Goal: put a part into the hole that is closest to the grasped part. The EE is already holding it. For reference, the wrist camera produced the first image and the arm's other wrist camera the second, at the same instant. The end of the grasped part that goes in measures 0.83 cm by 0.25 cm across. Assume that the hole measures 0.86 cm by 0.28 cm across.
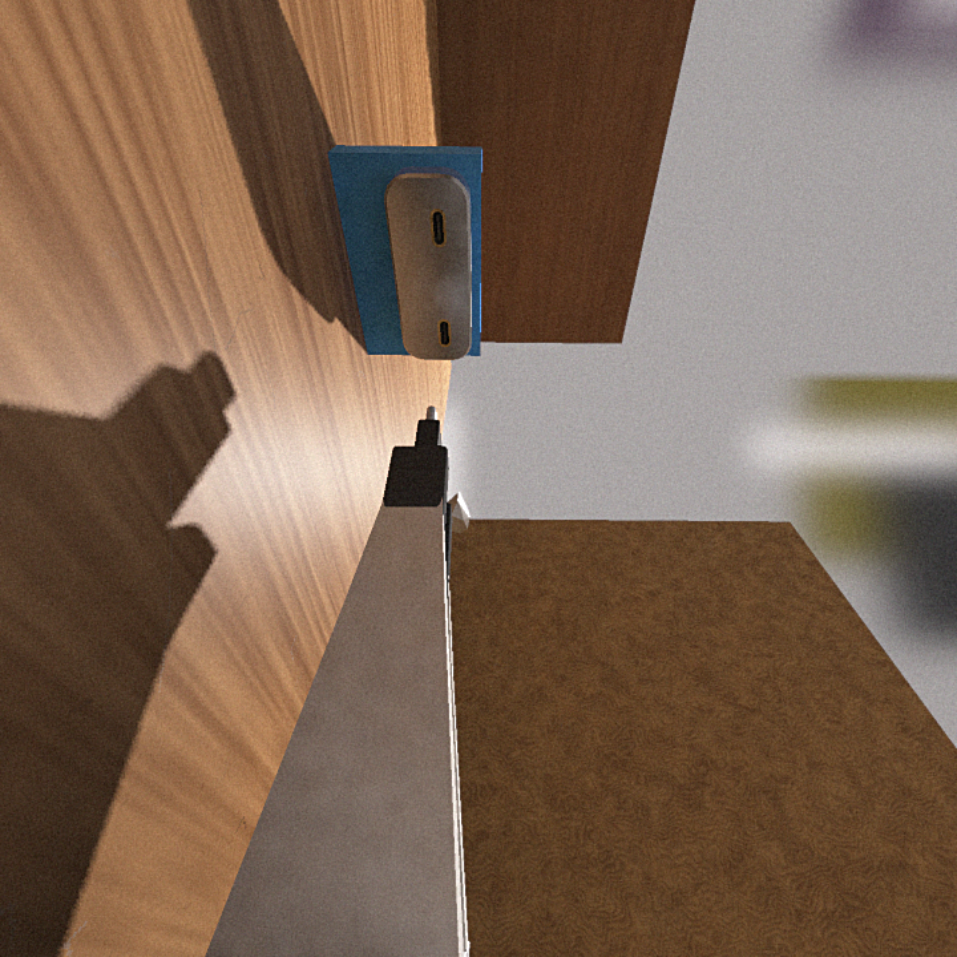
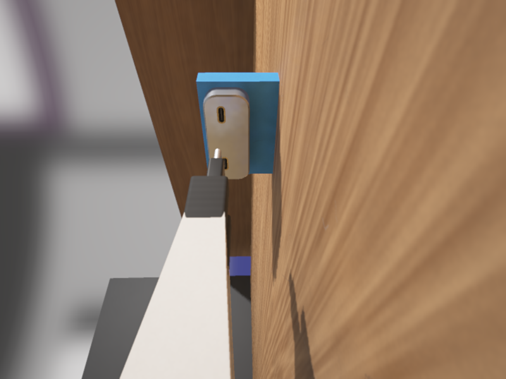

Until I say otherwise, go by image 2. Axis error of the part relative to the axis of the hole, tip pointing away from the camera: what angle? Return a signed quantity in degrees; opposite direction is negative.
0
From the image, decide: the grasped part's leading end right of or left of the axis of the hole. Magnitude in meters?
0.000 m
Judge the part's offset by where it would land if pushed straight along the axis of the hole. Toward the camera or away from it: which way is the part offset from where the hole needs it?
Toward
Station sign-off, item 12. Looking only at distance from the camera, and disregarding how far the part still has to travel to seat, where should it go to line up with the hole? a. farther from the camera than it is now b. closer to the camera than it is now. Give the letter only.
a
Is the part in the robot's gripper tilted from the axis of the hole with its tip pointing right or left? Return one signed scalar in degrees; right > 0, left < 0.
1
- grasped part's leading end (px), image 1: x=432, y=417
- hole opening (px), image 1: x=444, y=333
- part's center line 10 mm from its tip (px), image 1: x=429, y=441
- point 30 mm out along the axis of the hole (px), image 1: x=437, y=385
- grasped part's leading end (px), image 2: x=218, y=156
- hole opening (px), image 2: x=221, y=115
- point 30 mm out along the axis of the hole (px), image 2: x=218, y=150
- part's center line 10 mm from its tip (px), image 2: x=216, y=172
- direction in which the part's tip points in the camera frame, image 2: [-0.01, -0.70, 0.71]
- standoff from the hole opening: 0.039 m
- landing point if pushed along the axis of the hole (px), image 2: x=222, y=107
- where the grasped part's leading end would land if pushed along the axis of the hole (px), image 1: x=442, y=344
